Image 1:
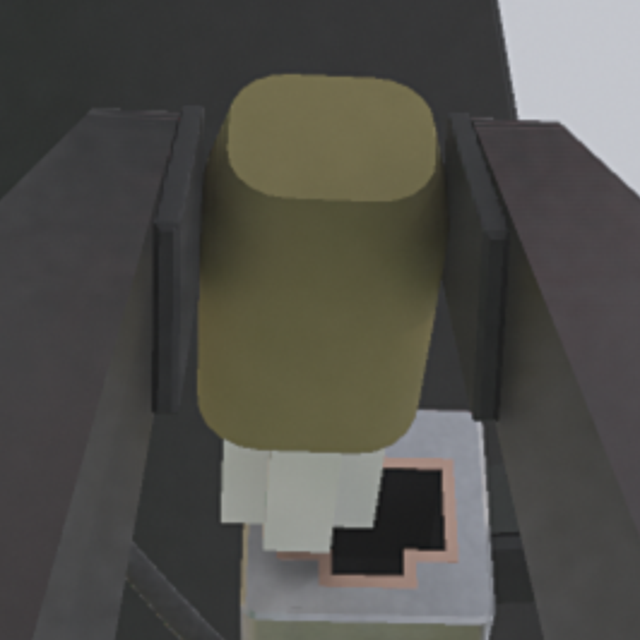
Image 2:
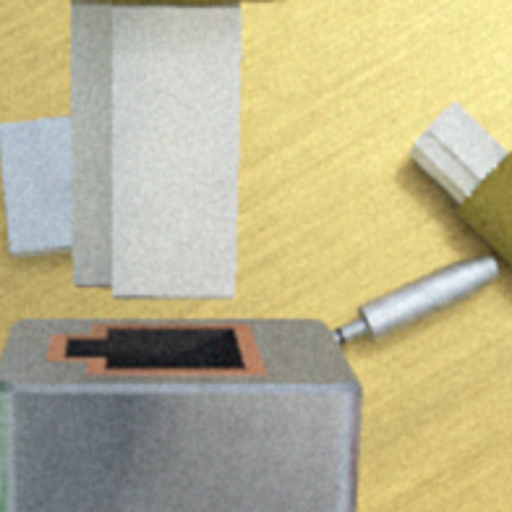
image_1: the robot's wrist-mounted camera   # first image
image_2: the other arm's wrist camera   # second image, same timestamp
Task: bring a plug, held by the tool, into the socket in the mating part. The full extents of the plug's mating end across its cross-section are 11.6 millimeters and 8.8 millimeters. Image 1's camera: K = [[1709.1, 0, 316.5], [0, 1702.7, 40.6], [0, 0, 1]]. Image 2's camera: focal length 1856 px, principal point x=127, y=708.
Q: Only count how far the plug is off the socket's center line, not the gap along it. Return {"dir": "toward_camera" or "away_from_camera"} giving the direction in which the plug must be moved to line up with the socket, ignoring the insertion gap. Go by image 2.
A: {"dir": "toward_camera"}
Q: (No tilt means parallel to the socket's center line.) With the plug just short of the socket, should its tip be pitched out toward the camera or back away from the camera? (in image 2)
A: Out toward the camera
